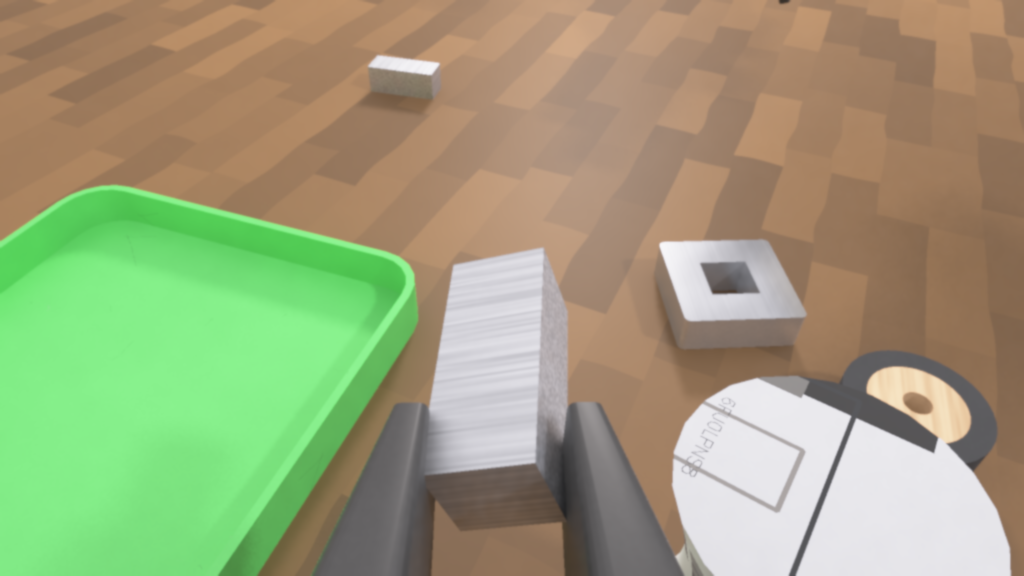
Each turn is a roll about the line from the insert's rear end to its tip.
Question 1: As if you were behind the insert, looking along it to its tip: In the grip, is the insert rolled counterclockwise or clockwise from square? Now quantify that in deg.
Counterclockwise, 18°
